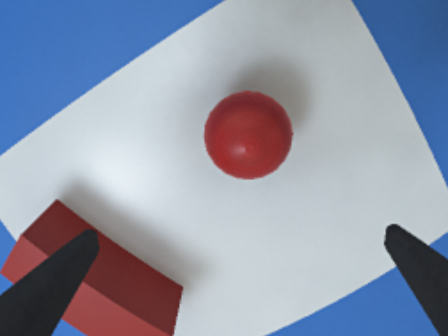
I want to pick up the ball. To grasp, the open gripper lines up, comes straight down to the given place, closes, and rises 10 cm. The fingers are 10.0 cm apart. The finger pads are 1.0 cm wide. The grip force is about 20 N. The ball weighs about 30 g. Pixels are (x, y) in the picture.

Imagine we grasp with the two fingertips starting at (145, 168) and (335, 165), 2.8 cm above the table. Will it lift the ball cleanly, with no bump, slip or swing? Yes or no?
No
